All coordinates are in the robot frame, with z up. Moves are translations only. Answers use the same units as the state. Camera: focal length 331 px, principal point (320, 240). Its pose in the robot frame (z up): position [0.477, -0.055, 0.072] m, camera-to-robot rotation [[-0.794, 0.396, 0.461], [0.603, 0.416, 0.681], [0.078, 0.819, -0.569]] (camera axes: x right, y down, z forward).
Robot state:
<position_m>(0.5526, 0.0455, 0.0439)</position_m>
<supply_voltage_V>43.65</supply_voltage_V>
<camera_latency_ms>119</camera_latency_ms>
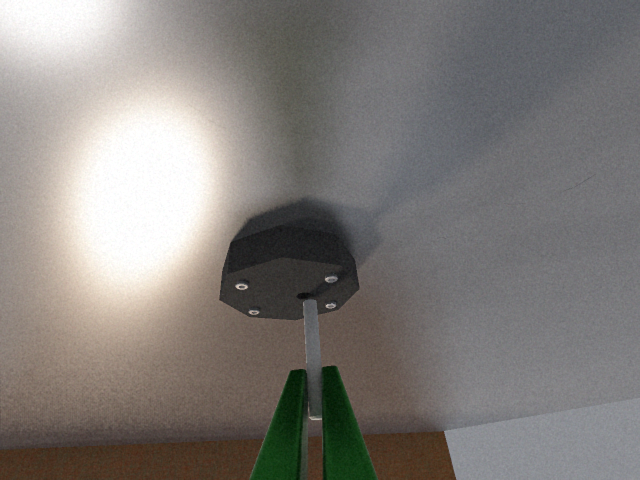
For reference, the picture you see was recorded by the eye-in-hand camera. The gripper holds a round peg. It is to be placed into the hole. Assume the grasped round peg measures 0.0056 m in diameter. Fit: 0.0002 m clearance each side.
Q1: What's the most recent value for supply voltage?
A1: 43.65 V
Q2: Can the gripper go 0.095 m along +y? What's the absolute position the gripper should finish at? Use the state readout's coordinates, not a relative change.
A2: (0.5526, 0.1405, 0.0439)
